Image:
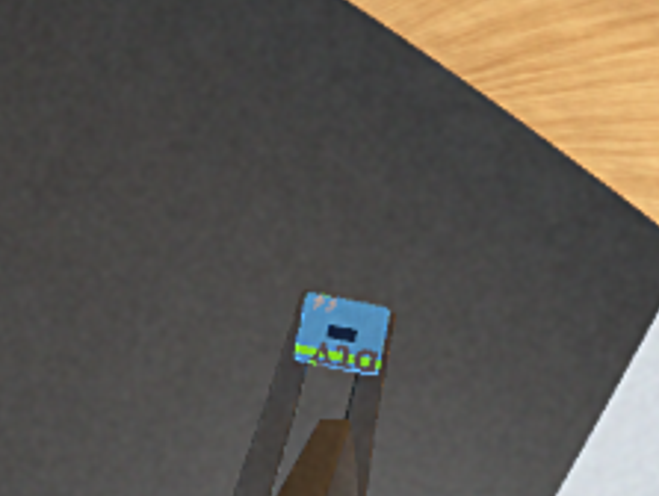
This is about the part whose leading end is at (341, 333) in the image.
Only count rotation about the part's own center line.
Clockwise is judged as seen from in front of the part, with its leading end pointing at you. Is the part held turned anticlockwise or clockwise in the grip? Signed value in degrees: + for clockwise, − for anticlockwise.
-3.3
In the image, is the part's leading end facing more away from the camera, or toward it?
toward
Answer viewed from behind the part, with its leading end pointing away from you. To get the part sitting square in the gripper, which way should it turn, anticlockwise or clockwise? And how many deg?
anticlockwise, 3.3°
